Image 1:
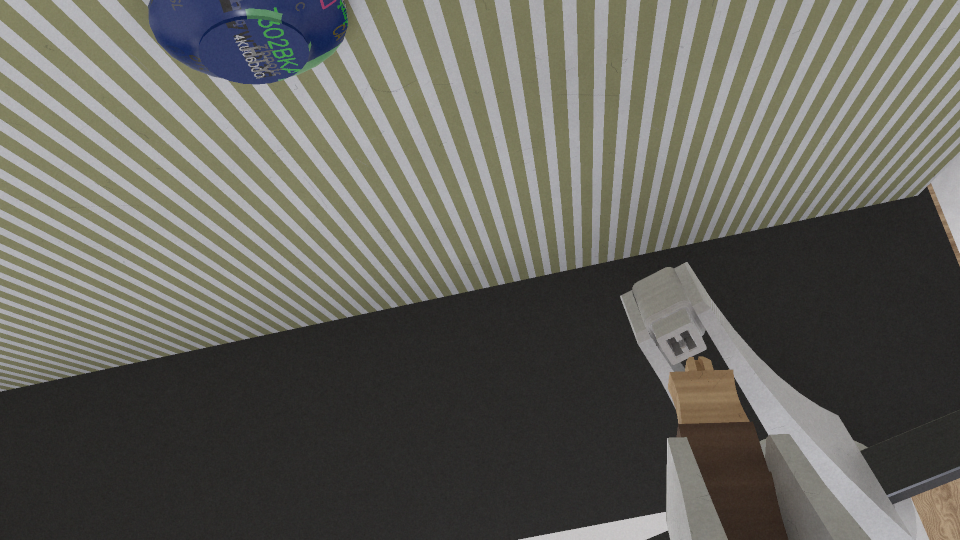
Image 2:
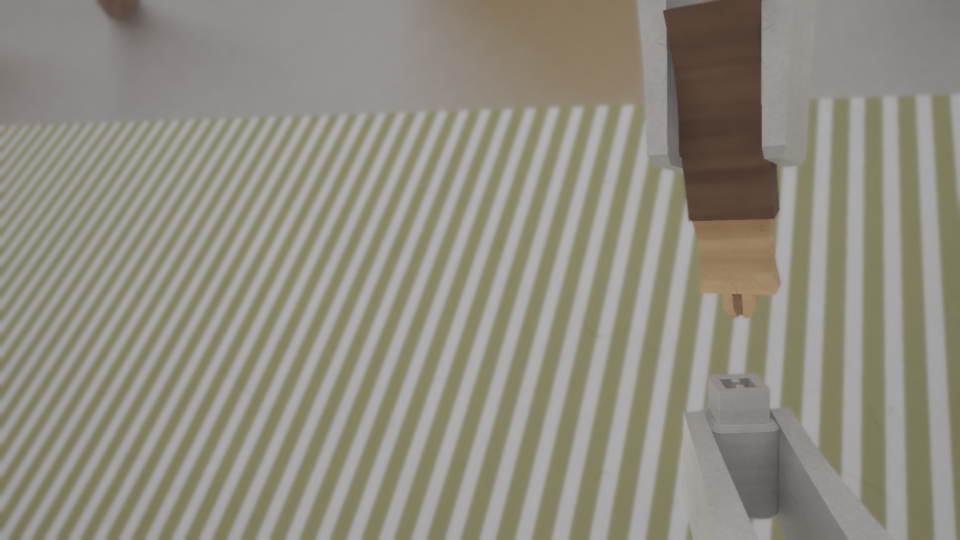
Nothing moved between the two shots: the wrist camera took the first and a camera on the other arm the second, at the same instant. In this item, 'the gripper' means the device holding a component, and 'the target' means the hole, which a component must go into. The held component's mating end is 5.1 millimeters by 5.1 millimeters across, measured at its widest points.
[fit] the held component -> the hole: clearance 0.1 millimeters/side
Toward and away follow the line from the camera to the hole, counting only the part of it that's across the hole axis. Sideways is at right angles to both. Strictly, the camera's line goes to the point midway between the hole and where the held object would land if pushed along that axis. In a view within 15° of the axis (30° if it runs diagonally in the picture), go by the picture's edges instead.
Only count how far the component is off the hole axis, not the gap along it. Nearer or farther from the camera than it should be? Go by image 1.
nearer
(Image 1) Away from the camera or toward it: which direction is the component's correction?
Away from the camera.
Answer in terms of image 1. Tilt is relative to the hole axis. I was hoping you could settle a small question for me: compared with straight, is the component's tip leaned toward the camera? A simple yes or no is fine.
Yes
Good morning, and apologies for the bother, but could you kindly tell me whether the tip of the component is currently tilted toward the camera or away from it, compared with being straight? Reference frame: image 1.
Toward
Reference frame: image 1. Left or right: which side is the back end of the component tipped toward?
Left
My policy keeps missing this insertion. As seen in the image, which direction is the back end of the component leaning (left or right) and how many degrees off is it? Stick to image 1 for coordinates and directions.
Left, 6 degrees
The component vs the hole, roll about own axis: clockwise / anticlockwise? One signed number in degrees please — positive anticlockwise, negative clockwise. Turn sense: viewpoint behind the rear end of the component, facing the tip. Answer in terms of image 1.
-28
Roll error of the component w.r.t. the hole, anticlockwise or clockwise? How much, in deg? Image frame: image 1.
28° clockwise
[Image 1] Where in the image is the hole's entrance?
(681, 344)
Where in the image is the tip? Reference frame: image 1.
(695, 361)
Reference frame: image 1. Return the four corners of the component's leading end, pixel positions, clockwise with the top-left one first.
(688, 357), (703, 356), (701, 366), (687, 366)
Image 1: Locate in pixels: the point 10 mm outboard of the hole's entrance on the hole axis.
(692, 370)
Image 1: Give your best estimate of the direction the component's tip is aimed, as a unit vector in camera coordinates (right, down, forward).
[0.02, -0.64, 0.77]
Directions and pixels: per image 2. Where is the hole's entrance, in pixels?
(737, 382)
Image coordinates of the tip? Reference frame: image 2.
(742, 314)
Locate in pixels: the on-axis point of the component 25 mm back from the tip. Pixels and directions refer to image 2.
(730, 179)
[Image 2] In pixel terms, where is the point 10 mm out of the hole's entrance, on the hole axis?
(737, 328)
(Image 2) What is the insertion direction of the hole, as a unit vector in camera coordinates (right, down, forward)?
[0.07, 0.98, 0.19]
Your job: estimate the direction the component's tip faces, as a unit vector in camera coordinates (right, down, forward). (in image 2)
[0.19, 0.93, 0.31]
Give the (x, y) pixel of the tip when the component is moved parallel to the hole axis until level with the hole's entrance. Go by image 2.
(742, 375)
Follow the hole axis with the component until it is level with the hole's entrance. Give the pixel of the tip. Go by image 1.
(682, 331)
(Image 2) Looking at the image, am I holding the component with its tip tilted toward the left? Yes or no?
No
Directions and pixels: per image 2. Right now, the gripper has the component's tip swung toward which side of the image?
Right
